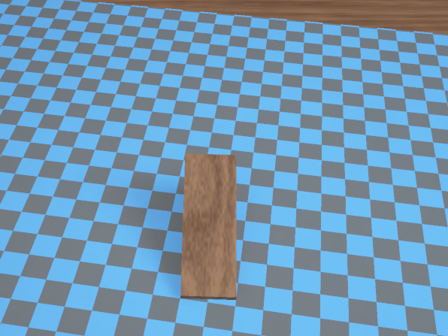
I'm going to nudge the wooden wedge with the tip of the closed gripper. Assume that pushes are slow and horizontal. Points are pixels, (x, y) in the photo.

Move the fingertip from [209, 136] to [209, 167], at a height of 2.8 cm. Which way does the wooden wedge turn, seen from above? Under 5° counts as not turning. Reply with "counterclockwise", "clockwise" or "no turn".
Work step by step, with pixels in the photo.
In the photo, it goes mostly down.
The center of mass is at [209, 214]. Projected to the push's height, it's at [210, 197].
The push's line passes through the center of mass.
Pushing down, through the center of mass, slides it with almost no turn.
Answer: no turn
